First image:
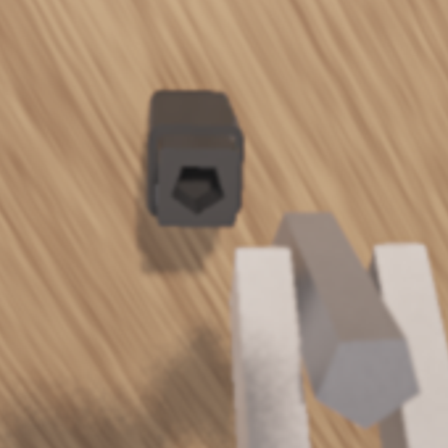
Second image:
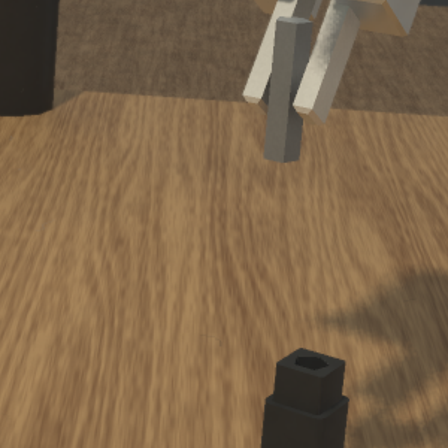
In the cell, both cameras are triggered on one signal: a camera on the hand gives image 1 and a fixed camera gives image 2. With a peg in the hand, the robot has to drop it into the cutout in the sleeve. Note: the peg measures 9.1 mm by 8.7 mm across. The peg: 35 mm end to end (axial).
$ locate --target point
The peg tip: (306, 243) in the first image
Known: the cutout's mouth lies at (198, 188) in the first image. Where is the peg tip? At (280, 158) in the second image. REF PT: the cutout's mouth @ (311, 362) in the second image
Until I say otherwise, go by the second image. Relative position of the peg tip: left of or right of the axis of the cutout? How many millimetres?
left, 13.0 mm

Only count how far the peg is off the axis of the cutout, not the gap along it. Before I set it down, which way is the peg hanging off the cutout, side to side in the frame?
Left

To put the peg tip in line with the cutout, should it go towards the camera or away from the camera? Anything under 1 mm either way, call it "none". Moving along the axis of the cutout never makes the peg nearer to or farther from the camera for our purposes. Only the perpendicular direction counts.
away

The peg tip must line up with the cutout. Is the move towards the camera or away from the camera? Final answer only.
away
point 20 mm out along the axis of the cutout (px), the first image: (203, 223)
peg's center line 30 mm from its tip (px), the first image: (358, 354)
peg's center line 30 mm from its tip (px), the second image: (291, 40)
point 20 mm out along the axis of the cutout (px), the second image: (318, 291)
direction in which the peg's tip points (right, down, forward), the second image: [-0.06, 0.96, 0.28]
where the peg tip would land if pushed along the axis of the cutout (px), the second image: (261, 363)
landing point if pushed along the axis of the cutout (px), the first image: (256, 137)
